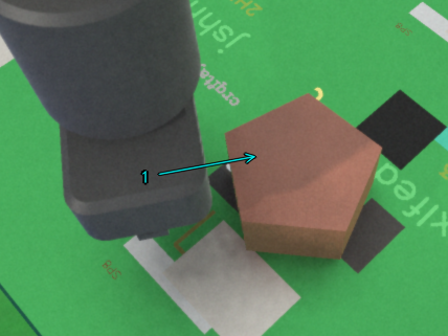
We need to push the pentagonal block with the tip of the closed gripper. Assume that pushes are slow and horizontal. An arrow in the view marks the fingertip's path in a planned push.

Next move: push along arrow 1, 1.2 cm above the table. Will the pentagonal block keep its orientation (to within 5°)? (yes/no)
no
